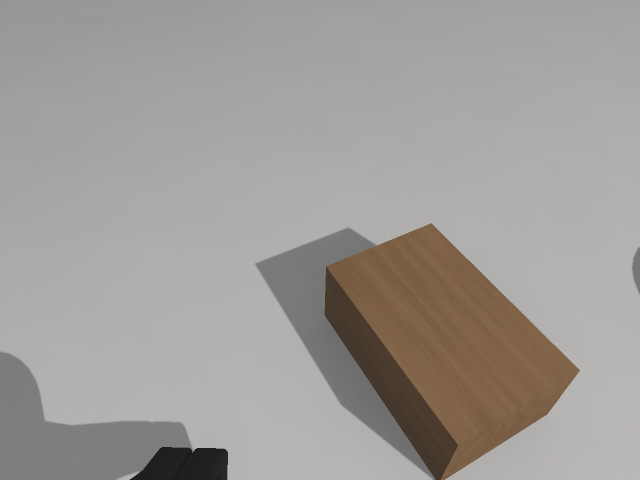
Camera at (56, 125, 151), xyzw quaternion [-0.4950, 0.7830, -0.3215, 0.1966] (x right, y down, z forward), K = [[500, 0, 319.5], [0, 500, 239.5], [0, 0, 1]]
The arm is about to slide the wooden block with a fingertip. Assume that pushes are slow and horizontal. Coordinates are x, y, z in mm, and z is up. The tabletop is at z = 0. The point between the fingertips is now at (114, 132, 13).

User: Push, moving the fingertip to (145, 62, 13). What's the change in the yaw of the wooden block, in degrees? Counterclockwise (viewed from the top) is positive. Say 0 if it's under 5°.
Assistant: -27
